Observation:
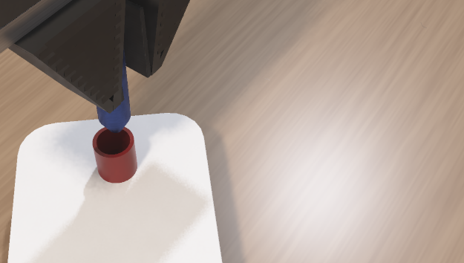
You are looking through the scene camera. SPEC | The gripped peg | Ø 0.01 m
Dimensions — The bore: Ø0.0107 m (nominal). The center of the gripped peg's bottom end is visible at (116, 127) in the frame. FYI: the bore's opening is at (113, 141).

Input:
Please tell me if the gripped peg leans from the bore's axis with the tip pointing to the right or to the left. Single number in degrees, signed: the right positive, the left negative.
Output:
-1
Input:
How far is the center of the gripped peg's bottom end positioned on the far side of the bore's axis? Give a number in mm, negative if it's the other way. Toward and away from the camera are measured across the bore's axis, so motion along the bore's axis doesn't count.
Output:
1.3
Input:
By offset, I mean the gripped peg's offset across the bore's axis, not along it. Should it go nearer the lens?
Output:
Yes
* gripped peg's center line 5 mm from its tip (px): (114, 117)
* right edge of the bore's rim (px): (129, 138)
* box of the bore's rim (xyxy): [96, 127, 130, 154]
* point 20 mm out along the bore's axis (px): (106, 99)
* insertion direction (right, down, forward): [0.00, 0.67, 0.74]
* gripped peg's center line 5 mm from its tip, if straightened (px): (114, 117)
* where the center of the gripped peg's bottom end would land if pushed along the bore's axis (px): (117, 136)
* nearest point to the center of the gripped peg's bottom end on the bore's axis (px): (111, 131)
